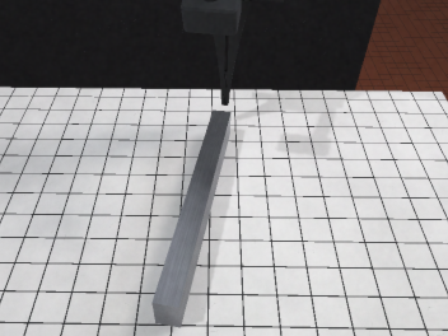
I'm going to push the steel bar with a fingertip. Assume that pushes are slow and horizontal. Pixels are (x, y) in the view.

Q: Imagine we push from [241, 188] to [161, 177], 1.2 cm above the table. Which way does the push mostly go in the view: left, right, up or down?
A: left

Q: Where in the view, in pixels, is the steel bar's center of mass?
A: [199, 200]

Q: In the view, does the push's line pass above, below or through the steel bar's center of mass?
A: Above it

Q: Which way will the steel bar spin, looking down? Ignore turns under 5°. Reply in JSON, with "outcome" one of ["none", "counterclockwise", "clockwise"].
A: {"outcome": "counterclockwise"}
